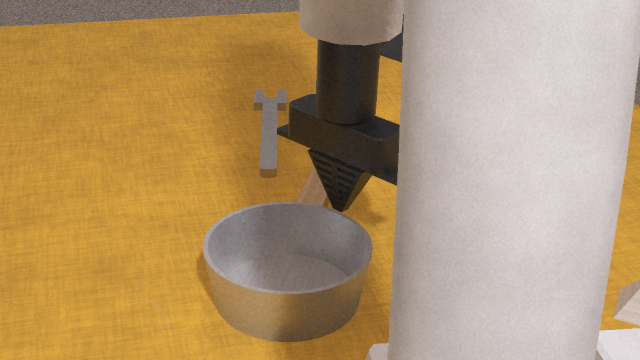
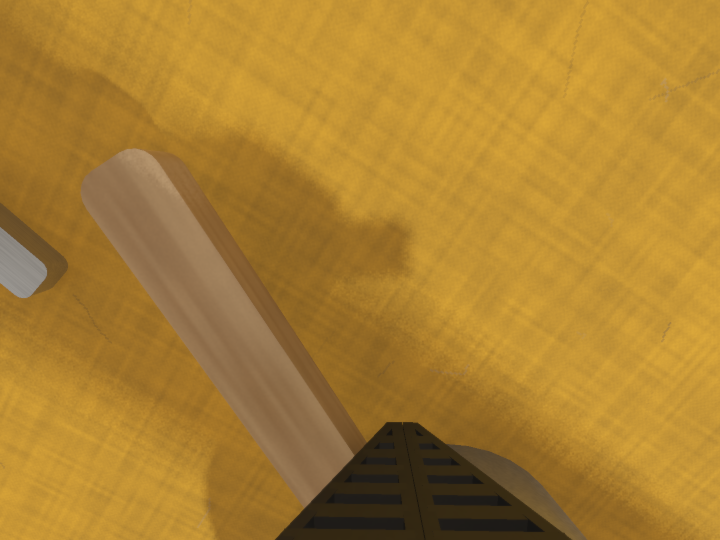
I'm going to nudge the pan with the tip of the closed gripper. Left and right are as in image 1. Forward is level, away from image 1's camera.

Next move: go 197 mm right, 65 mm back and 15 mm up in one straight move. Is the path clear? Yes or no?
Yes
